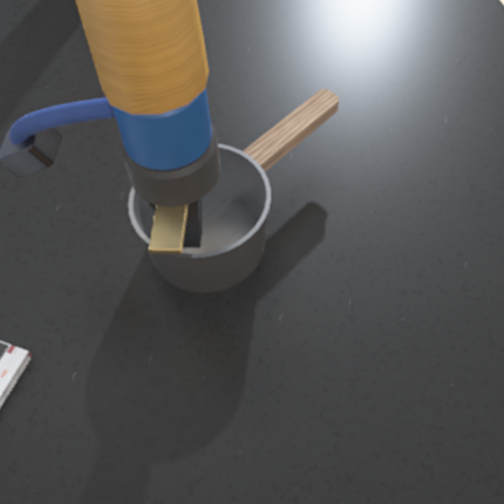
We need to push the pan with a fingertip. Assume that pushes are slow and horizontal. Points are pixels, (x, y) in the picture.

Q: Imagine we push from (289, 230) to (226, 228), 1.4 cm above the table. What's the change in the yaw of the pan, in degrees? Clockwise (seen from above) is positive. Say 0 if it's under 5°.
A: 0
